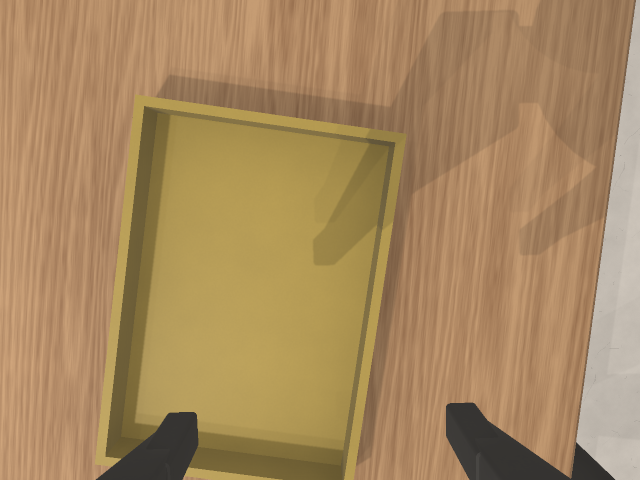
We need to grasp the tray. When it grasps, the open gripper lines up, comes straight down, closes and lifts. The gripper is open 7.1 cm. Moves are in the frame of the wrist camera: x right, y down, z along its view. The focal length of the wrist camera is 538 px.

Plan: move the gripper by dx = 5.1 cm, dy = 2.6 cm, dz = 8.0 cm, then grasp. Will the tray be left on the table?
Yes.

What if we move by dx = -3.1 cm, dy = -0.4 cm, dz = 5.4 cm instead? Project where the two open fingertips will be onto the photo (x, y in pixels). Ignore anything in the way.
(149, 370) and (333, 364)
